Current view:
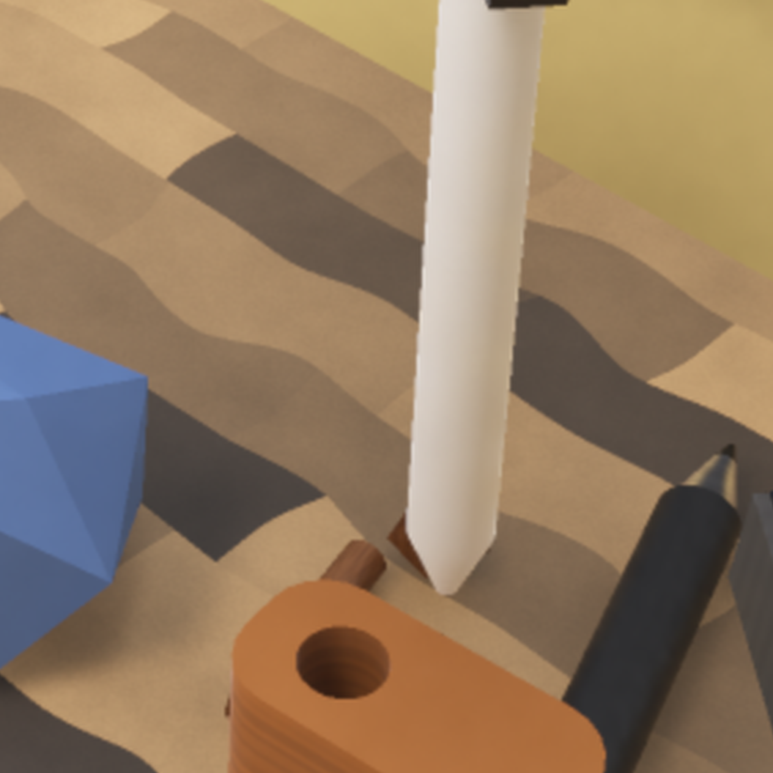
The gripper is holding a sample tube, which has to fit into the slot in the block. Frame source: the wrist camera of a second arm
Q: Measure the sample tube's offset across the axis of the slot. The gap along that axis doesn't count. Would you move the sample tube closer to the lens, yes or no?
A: Yes

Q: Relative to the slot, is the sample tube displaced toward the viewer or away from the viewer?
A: Away from the viewer

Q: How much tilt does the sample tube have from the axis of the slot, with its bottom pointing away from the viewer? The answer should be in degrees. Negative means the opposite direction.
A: -6

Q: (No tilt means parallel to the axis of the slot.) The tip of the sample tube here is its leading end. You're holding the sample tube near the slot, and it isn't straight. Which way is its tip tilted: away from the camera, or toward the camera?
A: toward

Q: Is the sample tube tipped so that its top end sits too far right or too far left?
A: left

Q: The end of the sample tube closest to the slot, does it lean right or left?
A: It leans right.

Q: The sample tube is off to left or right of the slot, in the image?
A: Right

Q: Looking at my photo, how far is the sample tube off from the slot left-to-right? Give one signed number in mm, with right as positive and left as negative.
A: +12.1 mm

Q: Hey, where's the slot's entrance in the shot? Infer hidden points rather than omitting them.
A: (342, 662)

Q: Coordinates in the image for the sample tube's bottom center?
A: (446, 587)

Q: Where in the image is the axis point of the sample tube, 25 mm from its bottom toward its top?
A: (458, 435)

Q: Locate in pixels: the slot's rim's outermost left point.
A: (295, 657)

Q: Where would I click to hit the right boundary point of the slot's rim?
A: (390, 667)

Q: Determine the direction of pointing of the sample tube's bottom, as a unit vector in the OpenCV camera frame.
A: [0.04, 0.78, 0.63]

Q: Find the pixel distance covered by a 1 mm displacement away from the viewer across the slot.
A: 6.0

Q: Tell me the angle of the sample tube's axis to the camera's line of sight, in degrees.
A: 48

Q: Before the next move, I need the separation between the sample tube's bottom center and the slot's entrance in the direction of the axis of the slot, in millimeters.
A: 7.0

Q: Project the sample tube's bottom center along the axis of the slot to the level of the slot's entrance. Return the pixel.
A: (442, 623)

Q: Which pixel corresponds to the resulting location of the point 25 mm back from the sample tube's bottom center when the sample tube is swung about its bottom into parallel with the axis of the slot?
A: (463, 448)
